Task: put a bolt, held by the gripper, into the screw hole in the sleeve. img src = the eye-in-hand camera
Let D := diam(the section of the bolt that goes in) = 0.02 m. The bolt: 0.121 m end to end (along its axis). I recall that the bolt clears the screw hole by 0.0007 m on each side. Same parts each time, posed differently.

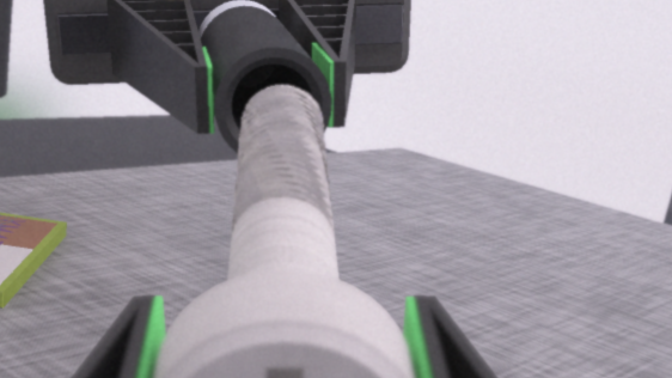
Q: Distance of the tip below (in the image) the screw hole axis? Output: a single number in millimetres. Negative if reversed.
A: 0
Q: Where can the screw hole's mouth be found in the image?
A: [273, 107]
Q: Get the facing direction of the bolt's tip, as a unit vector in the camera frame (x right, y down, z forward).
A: [0.01, -0.52, 0.86]

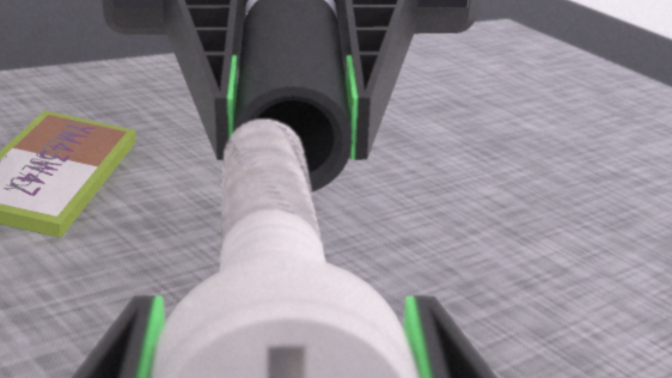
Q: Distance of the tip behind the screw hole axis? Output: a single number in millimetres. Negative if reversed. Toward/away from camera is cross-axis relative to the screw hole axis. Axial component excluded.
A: 0
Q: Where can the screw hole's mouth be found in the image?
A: [292, 142]
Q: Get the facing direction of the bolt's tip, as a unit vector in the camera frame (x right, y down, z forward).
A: [-0.03, -0.44, 0.90]

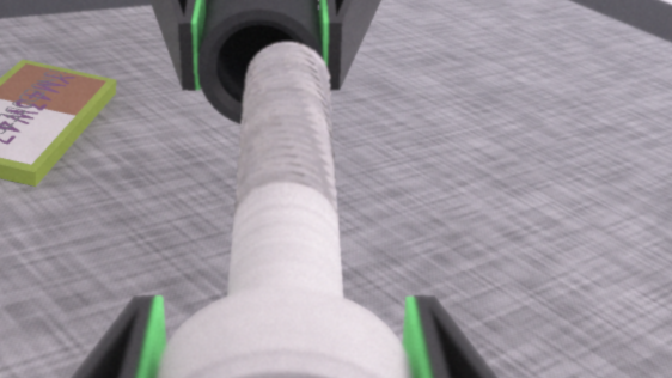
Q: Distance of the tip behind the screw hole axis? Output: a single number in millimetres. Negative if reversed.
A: -1
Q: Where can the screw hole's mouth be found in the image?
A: [260, 70]
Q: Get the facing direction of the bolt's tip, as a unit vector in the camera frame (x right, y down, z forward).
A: [0.02, -0.61, 0.79]

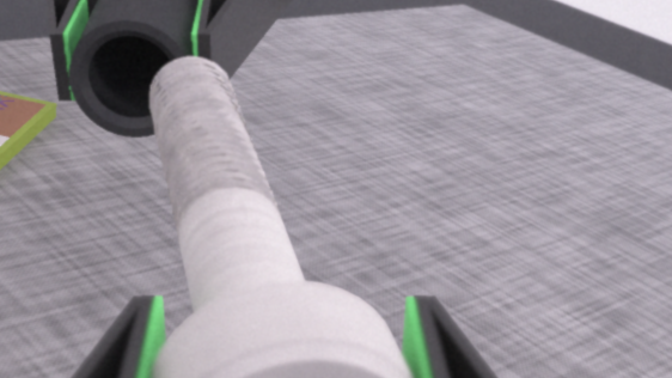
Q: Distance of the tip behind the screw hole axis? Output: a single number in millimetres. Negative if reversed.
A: -6
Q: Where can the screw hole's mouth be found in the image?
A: [130, 81]
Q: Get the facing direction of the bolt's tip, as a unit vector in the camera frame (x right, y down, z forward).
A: [-0.18, -0.58, 0.79]

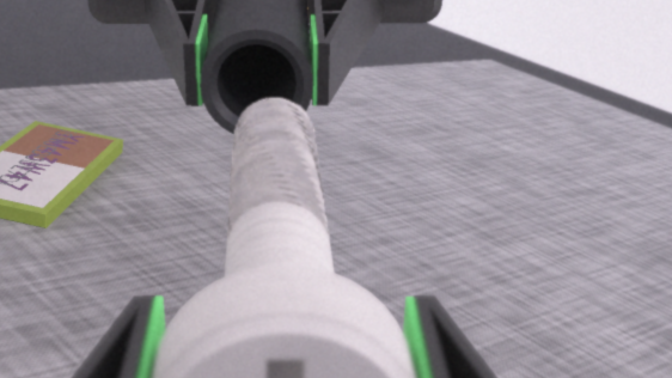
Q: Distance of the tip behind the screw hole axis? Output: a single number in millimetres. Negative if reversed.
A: 2
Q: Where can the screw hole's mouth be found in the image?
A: [256, 86]
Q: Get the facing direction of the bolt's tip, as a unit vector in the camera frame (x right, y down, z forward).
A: [-0.01, -0.49, 0.87]

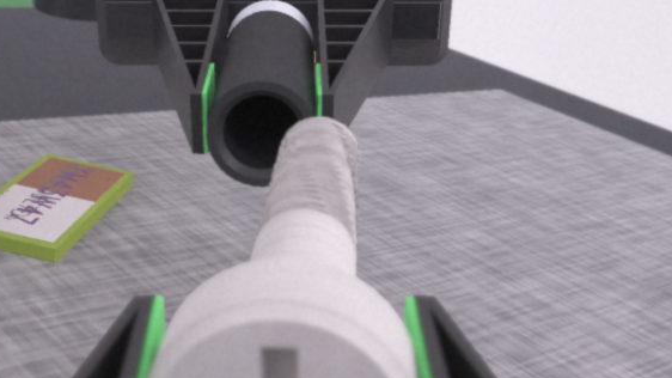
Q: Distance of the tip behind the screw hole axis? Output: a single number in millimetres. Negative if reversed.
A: -6
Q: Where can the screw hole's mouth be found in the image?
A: [261, 135]
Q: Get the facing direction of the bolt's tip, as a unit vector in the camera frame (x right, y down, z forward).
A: [0.09, -0.44, 0.89]

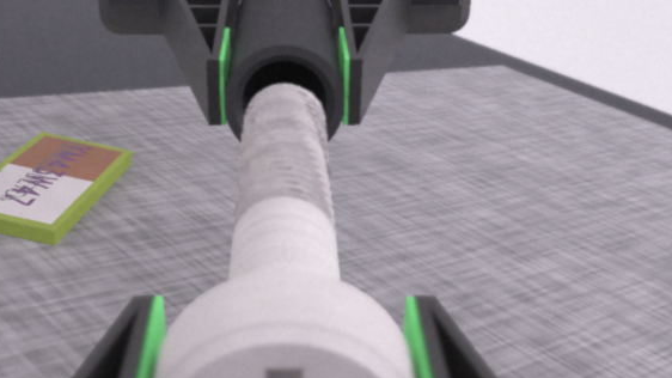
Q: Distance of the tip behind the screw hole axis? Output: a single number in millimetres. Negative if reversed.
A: 0
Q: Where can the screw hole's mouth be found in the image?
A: [284, 104]
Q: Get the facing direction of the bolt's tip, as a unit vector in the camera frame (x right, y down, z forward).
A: [0.01, -0.52, 0.85]

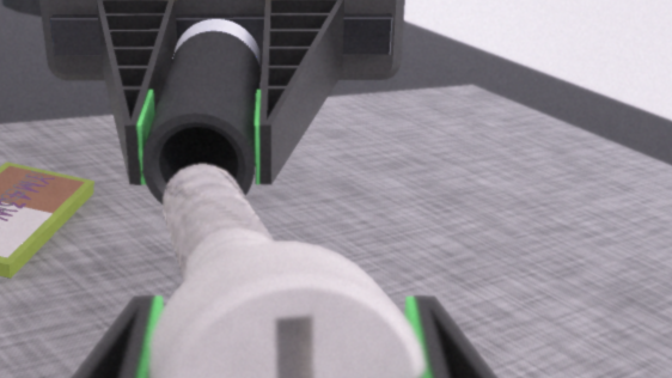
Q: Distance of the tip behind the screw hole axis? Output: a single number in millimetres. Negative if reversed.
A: 0
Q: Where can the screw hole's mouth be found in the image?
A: [198, 167]
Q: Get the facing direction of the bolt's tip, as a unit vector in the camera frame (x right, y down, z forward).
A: [-0.17, -0.32, 0.93]
